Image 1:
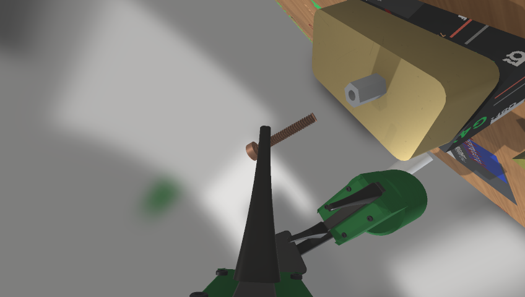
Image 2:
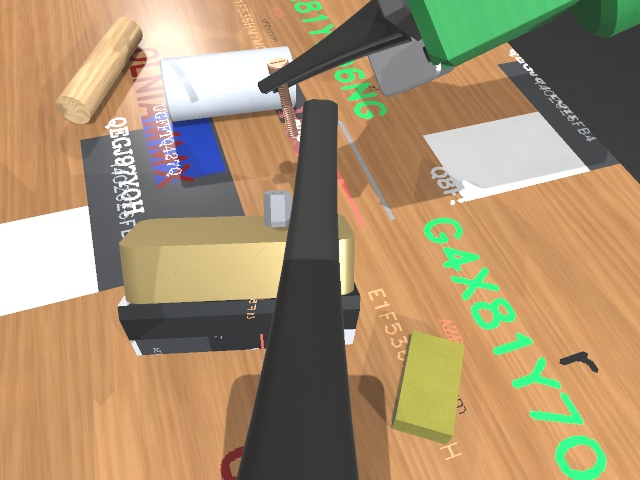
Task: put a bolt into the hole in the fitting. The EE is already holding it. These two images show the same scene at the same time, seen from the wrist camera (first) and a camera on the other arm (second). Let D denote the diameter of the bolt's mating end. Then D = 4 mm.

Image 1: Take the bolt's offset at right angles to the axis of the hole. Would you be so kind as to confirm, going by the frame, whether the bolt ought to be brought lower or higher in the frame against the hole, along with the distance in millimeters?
Higher, 3 mm
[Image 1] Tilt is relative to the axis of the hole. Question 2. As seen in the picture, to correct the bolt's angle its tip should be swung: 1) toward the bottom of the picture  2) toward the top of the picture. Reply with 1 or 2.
1
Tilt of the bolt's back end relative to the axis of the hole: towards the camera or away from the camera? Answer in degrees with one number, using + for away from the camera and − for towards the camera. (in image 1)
27
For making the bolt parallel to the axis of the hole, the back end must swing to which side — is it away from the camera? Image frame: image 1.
no
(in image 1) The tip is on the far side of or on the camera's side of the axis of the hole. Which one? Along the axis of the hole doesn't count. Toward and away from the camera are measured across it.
camera's side
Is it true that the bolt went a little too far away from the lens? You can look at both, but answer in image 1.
No
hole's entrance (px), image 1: [351, 95]
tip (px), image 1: [314, 116]
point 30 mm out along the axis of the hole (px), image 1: [286, 119]
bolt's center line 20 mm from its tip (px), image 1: [270, 141]
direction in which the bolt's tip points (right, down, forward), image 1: [0.82, -0.46, -0.34]
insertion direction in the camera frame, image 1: [0.92, -0.36, 0.13]
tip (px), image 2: [293, 135]
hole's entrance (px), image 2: [277, 192]
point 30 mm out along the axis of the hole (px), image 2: [274, 113]
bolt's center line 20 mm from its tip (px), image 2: [283, 89]
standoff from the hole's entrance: 21 mm
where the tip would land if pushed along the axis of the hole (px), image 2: [294, 190]
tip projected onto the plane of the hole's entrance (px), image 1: [364, 98]
